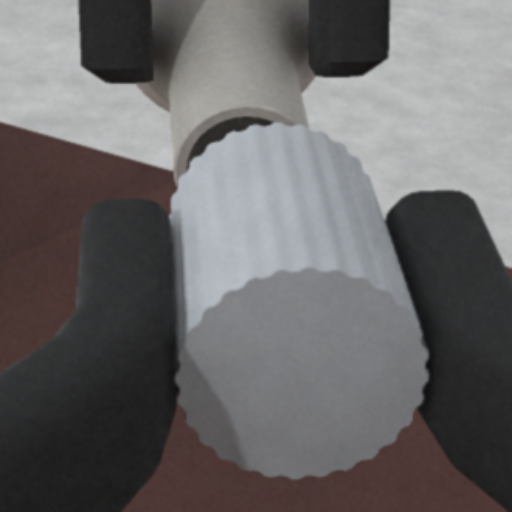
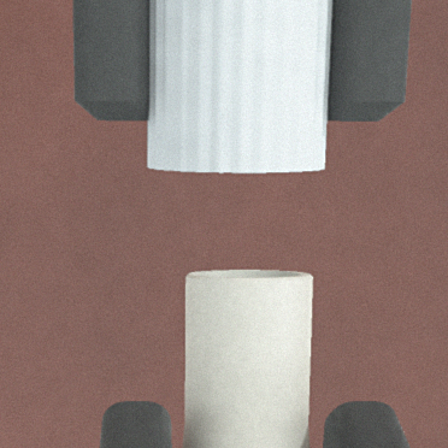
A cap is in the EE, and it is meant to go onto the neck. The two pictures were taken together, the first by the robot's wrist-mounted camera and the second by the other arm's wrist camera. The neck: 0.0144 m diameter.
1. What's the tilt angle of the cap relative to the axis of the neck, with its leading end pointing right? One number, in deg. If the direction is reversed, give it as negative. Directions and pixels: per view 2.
0
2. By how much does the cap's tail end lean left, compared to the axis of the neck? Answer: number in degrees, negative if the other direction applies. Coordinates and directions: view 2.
0
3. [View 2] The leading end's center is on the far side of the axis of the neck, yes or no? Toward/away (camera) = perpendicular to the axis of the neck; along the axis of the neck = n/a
No
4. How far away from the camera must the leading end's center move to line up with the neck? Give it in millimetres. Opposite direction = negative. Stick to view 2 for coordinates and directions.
1.4
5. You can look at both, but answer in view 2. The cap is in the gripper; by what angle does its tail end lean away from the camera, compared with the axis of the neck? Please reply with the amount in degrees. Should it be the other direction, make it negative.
-4
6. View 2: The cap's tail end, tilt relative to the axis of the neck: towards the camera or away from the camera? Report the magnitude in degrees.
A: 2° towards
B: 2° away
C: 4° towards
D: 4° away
C
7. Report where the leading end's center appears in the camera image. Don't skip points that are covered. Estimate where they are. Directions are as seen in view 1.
(272, 219)
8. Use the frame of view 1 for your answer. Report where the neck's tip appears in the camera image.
(244, 168)
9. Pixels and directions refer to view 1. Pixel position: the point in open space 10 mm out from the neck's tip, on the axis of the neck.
(251, 220)
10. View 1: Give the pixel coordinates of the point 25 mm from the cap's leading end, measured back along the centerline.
(299, 364)
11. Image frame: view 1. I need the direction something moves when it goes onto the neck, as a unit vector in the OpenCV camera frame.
[-0.02, -0.57, 0.82]
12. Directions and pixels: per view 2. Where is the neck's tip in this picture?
(249, 273)
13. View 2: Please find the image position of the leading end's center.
(235, 167)
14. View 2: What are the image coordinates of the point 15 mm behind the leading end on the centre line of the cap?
(239, 23)
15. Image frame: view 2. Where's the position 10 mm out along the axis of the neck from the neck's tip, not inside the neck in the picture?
(250, 184)
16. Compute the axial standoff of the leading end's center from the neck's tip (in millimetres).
11.8 mm
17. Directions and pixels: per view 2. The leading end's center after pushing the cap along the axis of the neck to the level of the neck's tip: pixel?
(234, 274)
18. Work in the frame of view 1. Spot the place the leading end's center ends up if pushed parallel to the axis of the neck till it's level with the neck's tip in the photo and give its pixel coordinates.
(262, 157)
